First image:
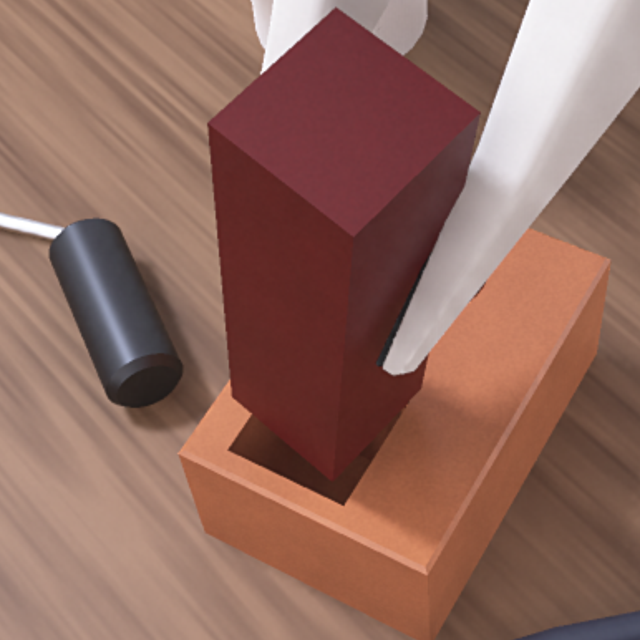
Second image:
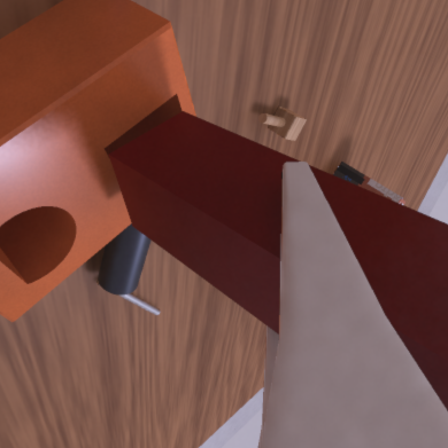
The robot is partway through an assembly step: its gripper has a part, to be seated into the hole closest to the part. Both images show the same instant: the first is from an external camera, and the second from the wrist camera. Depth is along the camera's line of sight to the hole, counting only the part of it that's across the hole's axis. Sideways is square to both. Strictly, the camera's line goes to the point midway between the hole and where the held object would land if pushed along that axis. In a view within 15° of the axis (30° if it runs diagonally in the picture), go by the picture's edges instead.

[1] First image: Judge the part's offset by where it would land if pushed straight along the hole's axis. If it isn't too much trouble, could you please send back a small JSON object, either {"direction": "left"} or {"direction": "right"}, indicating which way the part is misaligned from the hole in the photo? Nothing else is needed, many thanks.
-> {"direction": "right"}
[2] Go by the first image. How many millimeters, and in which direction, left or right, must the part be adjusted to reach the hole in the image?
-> 2.6 mm, left
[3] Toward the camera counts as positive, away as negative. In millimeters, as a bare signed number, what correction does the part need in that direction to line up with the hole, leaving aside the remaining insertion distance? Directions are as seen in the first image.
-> 3.2
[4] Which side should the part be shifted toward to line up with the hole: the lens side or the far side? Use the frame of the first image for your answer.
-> the lens side
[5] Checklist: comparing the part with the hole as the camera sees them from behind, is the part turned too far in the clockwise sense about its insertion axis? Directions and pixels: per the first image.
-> Yes
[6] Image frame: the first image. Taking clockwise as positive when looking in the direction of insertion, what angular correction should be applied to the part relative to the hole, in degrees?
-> -11.7°
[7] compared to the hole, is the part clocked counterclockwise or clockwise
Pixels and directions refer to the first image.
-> clockwise
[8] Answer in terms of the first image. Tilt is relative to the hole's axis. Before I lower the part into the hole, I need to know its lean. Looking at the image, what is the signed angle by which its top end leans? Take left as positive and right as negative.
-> -4.7°
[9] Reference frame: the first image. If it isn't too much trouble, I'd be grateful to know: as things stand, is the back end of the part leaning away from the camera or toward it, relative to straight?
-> Toward
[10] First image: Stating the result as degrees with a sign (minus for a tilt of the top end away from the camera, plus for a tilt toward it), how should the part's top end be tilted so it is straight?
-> -8.7°
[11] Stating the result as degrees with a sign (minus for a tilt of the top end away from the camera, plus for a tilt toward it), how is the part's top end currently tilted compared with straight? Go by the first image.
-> +8.7°
